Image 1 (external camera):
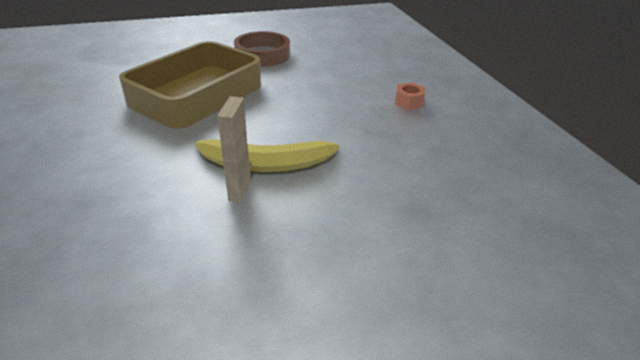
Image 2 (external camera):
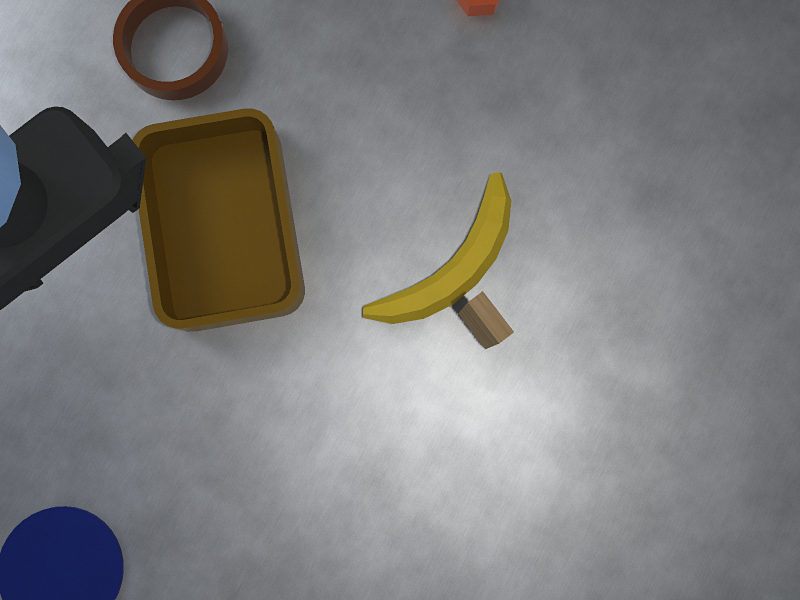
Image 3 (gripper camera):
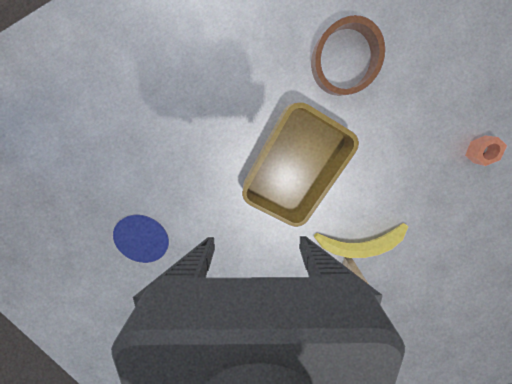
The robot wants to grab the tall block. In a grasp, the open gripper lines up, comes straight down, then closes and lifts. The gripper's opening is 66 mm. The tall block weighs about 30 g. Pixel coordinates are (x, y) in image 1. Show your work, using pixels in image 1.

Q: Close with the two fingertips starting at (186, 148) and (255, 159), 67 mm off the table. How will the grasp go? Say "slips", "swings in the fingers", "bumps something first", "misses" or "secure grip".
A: Way in: clear.
Between the pads: nothing. They close 6 mm to the side of it.
Answer: misses
